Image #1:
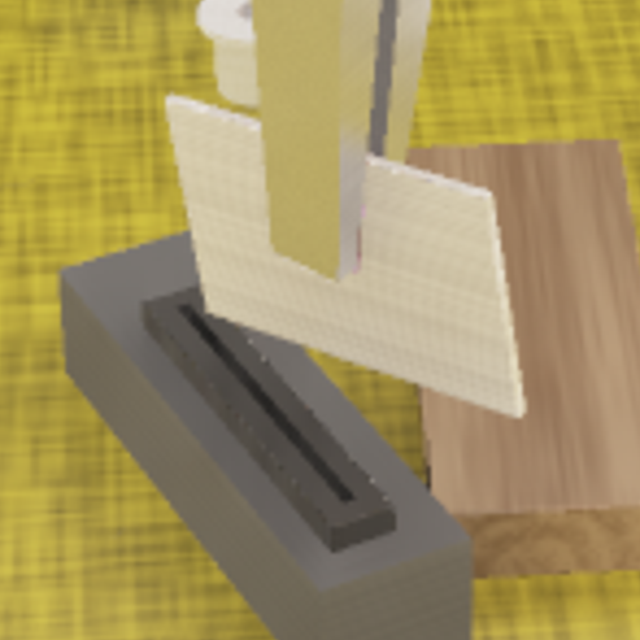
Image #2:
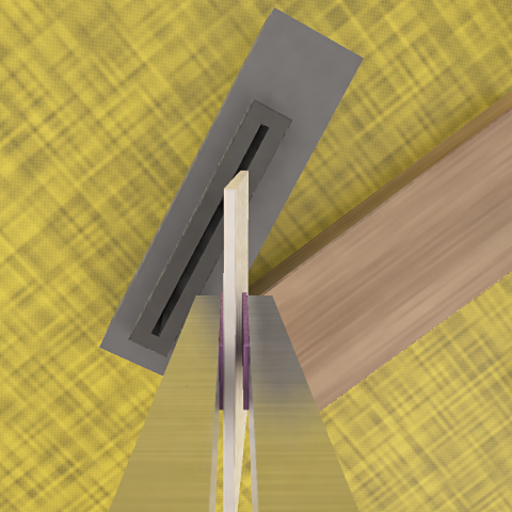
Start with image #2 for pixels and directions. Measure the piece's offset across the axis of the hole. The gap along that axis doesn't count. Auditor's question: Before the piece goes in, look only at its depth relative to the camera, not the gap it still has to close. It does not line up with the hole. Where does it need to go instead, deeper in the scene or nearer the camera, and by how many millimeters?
Nearer the camera, 16.2 mm
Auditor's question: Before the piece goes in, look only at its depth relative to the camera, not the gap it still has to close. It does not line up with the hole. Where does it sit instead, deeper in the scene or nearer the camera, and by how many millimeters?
Deeper in the scene, 16.2 mm
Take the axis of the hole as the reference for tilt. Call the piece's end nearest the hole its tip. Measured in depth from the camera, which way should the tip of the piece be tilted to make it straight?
Toward the camera
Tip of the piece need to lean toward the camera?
Yes
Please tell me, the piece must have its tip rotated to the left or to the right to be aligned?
To the left.
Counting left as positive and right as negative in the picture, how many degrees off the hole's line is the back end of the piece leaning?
6.9°
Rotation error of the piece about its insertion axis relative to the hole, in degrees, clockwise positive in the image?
-27.5
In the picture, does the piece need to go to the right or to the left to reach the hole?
It needs to go to the left.
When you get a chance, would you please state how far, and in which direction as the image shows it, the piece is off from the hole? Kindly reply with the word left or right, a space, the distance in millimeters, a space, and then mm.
right 7.0 mm
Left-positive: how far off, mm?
-7.0 mm
